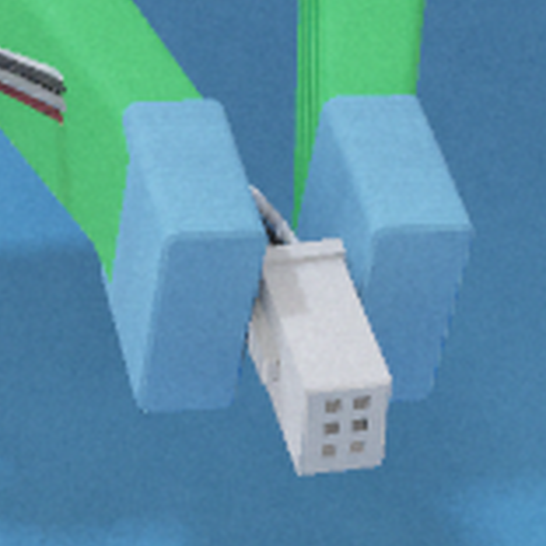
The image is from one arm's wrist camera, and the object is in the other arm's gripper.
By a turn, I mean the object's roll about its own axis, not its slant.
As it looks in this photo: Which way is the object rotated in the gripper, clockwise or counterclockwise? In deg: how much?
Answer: Counterclockwise, 6°
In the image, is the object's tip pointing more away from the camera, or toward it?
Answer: Toward
